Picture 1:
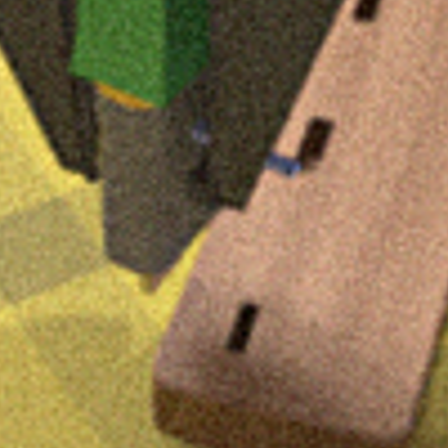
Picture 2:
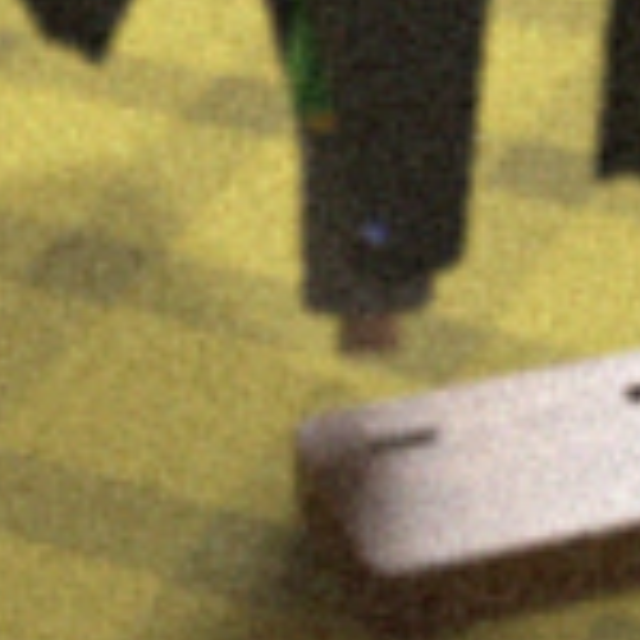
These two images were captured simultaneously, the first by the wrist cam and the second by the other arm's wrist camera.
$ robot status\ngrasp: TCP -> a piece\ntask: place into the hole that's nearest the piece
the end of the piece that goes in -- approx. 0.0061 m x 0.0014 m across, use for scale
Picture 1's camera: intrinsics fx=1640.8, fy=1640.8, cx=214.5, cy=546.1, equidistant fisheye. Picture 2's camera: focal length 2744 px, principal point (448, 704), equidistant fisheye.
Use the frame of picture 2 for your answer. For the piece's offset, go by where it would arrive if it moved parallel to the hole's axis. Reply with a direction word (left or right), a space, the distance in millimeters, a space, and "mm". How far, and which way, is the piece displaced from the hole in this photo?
left 3 mm
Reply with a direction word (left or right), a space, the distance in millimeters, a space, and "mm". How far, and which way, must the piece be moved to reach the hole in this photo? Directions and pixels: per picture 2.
right 3 mm
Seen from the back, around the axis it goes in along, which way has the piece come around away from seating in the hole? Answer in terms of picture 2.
Clockwise
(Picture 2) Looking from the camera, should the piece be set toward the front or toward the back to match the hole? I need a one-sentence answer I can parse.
It should be set toward the front.
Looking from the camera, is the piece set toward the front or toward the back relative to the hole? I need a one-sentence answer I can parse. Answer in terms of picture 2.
It is set toward the back.
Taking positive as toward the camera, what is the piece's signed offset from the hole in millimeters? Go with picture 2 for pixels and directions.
-8 mm
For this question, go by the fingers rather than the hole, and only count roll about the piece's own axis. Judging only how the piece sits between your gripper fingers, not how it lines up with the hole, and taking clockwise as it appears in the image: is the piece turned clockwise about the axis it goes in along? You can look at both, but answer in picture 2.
Yes
